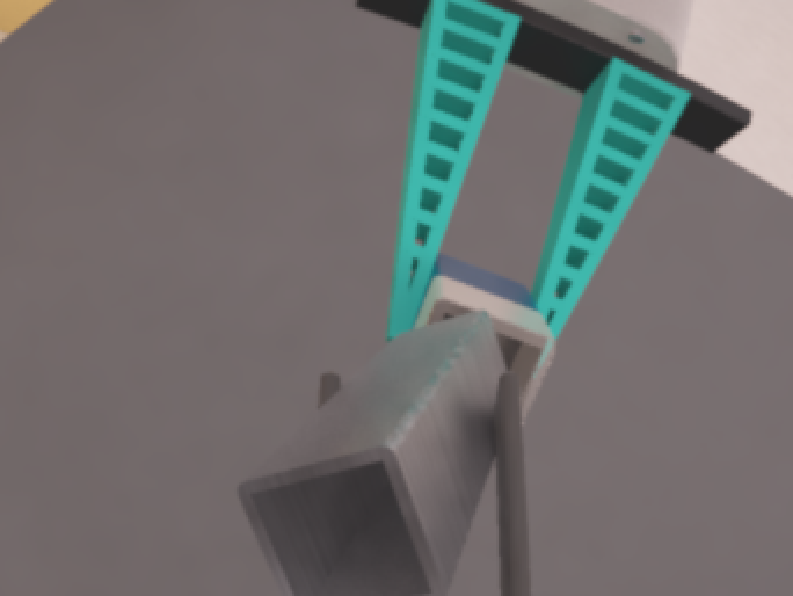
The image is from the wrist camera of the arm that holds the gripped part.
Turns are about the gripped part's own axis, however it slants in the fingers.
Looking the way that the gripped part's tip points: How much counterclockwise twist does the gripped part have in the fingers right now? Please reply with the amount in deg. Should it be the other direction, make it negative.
19.1
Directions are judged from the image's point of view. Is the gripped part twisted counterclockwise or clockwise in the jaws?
counterclockwise
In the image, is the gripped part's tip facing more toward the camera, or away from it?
away
